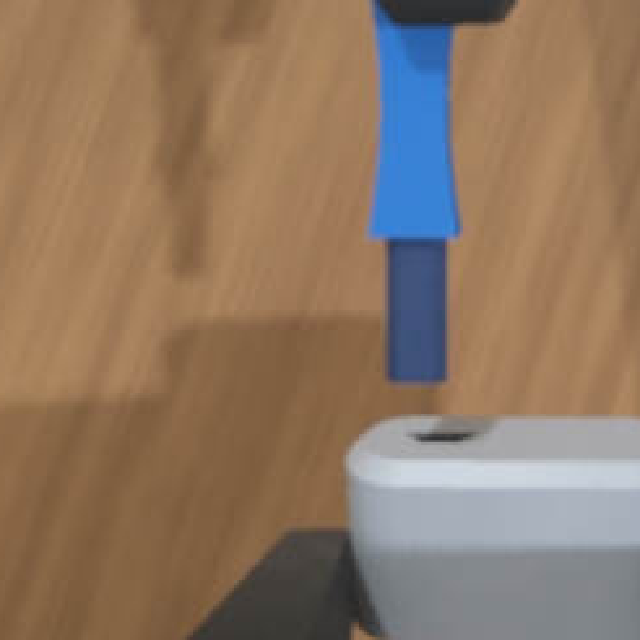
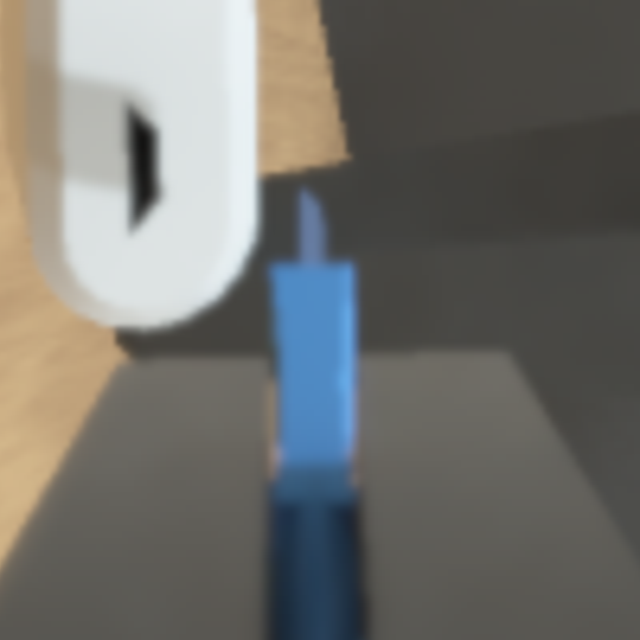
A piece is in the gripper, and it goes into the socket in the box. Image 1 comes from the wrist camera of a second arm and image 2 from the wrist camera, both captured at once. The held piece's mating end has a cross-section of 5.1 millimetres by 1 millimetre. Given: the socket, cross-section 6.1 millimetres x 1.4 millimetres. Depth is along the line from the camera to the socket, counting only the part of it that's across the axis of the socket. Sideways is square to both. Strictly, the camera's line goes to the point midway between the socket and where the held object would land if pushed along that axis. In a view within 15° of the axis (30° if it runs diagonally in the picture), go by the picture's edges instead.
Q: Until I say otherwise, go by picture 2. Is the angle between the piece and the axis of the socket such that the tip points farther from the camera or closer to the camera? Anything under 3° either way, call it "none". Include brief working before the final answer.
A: Tip at (311, 240)
30 mm back along its center line: (315, 555)
If it were straight, that would be at (454, 551)
The difference has a component of 51.4 px closer to the camera
At about 25.86 px/mm, that's 51.4 / 25.86 = 2.0 mm
Its rear end leans asin(2.0 / 30) = 4° that way, so its tip points farther from the camera
Answer: farther
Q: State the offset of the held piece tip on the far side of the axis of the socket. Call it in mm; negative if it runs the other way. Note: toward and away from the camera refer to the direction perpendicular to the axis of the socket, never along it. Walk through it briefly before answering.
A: Picture 2: tip at (311, 240), socket at (144, 167)
Picture 1: tip at (416, 382), socket at (441, 437)
Let g be the gap along the axis, d the offset away from picture 2's camera, and s the offset to the right in picture 2
s ≈ 5.8 mm
In picture 2 it looks 5.7 mm out along the axis: 0.37 g + 0.93 d - 0.04 s = 5.7
In picture 1 it looks 4.4 mm out along the axis: 0.89 g - 0.1 d - 0.44 s = 4.4
Solving: g = 8.2 mm, d = 3.1 mm
Answer: 3.1
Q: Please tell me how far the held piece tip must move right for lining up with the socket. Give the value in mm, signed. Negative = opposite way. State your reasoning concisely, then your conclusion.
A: Tip at (311, 240), socket at (144, 167)
Gap along the axis ≈ 8.2 mm
Pushed straight in, it lands at (280, 174)
Its miss has a component of 124.3 px right
Scale that way ≈ 21.3 px/mm
Offset = 124.3 / 21.3 = 5.8 mm
Answer: -5.8
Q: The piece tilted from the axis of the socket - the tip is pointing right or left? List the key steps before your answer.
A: Tip at (311, 240)
30 mm back along its center line: (315, 555)
If it were straight, that would be at (454, 551)
The difference has a component of 130.5 px left
At about 27.66 px/mm, that's 130.5 / 27.66 = 4.7 mm
Its rear end leans asin(4.7 / 30) = 9° that way, so its tip points right
Answer: right
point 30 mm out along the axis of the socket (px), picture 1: (429, 104)
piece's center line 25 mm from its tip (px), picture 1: (415, 78)
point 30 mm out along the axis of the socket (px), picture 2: (242, 447)
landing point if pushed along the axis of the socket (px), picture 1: (419, 475)
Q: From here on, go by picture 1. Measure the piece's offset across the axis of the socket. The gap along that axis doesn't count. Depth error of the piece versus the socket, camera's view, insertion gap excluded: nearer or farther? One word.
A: nearer
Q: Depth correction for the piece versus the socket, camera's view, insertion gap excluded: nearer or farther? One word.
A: farther
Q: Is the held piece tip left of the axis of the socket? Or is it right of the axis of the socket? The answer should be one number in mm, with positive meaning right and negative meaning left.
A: -1.9
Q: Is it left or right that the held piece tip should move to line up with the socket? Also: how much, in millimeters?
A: right, 1.9 mm
